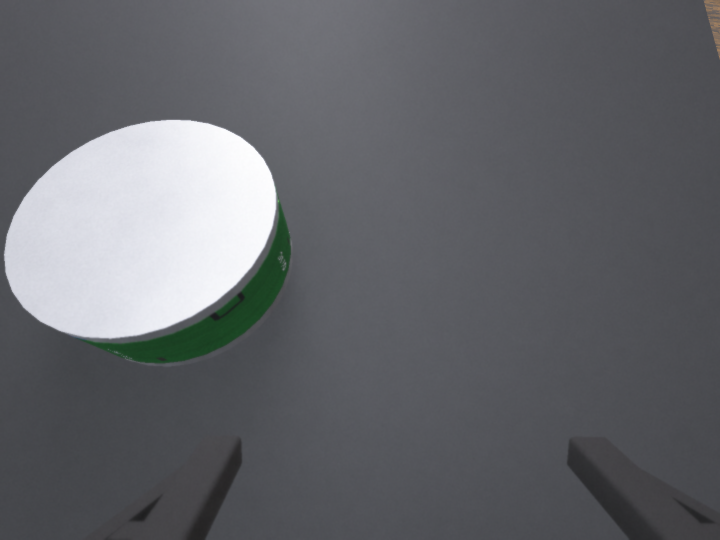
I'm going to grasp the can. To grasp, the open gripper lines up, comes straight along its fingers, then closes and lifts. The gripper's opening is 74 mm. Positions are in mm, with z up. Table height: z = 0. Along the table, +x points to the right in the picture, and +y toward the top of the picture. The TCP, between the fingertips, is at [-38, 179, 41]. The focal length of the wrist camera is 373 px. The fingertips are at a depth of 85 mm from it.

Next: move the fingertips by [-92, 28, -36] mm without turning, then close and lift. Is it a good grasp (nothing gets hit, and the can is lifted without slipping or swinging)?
No.
